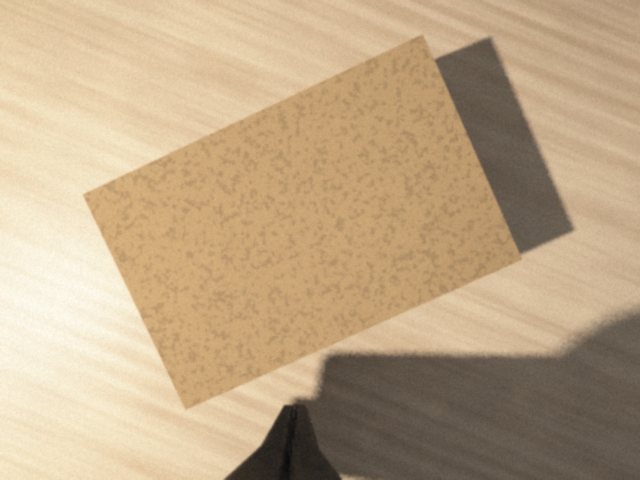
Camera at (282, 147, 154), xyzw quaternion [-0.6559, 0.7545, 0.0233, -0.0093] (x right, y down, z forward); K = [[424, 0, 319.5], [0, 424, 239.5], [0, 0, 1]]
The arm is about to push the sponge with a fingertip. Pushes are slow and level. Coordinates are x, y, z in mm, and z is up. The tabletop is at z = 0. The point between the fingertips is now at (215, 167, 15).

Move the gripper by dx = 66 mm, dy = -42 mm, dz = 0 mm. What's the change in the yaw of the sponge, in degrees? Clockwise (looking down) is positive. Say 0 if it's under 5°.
-24

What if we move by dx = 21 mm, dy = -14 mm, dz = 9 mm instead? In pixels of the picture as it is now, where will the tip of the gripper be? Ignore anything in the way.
(327, 369)
